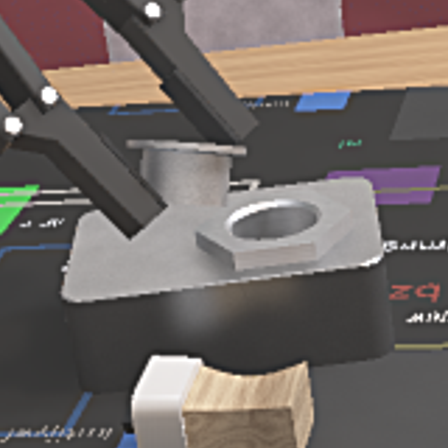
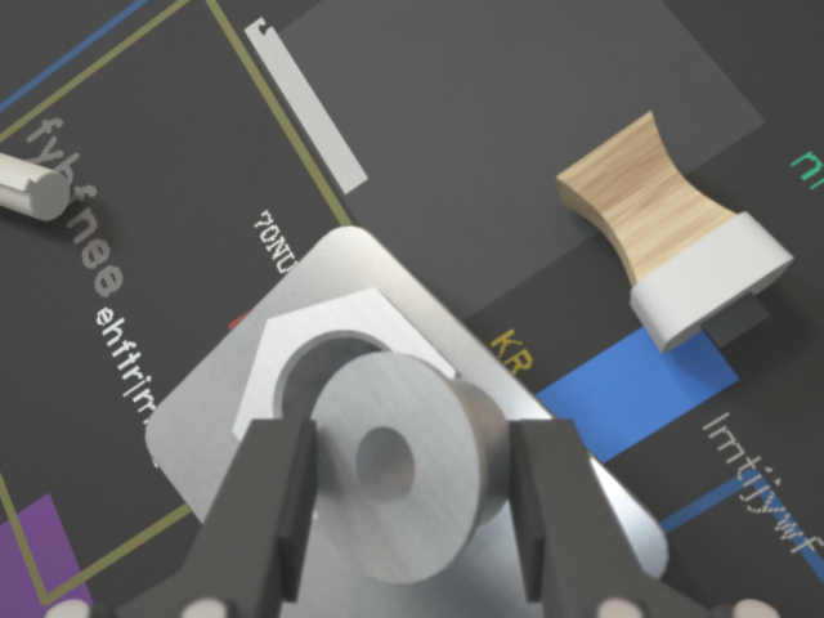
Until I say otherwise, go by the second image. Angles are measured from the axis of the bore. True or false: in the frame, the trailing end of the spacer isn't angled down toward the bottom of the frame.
False
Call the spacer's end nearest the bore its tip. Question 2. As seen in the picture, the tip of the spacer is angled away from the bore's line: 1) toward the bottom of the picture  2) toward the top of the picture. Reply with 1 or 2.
2
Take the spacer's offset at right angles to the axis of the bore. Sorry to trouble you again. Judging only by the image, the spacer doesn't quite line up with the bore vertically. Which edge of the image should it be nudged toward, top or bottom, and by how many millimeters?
Top, 6.1 mm
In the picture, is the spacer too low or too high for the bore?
It's too low in the picture.
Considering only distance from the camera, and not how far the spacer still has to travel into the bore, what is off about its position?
It is too close to the camera
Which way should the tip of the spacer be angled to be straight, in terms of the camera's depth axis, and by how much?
Away from the camera, 23°
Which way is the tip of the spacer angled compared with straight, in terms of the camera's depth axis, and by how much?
Toward the camera, 23°
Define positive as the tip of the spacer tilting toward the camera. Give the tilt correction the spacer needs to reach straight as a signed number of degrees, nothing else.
-23
